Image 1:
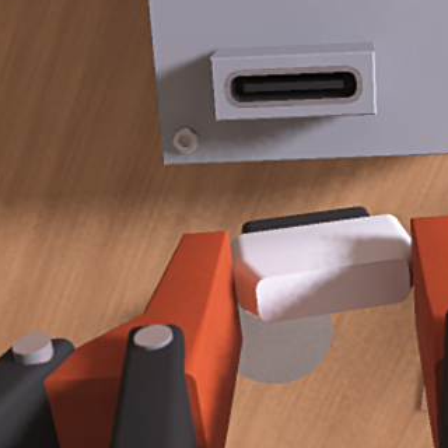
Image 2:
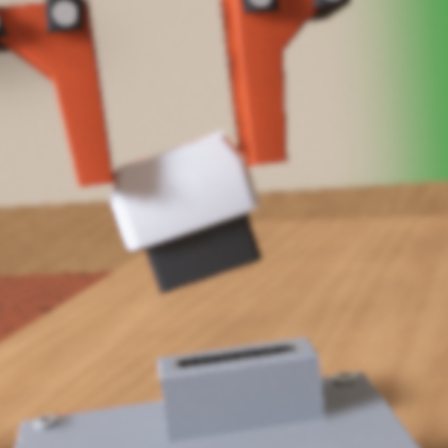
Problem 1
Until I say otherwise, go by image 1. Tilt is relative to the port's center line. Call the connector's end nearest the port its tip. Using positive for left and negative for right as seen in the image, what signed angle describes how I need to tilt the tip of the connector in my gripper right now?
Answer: -11°
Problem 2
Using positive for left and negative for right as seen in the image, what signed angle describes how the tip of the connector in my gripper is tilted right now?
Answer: 11°
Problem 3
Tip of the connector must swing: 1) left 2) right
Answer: 2
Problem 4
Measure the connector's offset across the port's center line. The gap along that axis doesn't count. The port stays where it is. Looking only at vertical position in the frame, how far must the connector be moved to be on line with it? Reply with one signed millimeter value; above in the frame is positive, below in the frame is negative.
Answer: +23.7 mm
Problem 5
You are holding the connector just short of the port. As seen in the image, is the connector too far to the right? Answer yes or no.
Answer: Yes
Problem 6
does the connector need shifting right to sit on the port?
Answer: no
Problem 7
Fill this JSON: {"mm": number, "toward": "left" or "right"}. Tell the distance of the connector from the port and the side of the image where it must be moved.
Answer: {"mm": 2.7, "toward": "left"}
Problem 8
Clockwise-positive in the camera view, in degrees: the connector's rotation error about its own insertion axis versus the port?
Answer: -2°
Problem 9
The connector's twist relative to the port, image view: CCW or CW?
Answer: CCW
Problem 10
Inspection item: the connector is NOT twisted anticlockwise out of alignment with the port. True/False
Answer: False
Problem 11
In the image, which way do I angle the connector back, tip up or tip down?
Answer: Tip down
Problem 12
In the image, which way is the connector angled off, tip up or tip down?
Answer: Tip up
